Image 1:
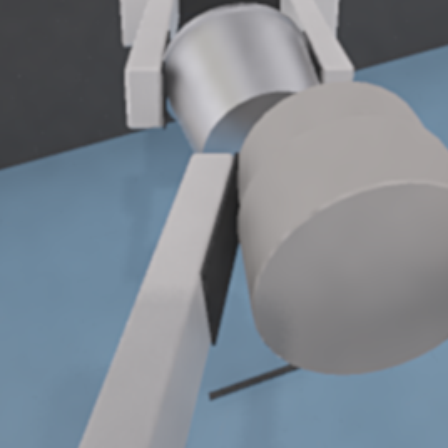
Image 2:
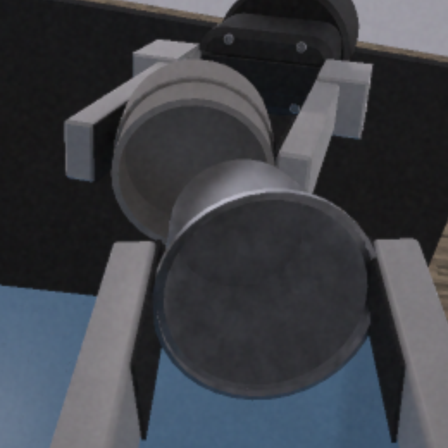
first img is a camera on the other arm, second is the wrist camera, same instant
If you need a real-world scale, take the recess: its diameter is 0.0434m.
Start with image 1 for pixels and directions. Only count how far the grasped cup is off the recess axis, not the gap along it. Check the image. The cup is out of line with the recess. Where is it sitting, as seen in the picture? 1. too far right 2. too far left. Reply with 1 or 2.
2
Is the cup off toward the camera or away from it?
away
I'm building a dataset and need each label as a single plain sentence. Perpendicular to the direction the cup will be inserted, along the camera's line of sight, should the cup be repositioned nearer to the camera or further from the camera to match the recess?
It should be repositioned nearer to the camera.
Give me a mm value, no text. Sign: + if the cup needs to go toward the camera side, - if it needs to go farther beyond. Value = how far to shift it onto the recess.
2.2
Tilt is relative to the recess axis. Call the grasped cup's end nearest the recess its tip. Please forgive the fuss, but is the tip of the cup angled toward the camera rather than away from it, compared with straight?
No
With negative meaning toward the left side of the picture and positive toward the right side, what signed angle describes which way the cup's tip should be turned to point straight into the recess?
-5°
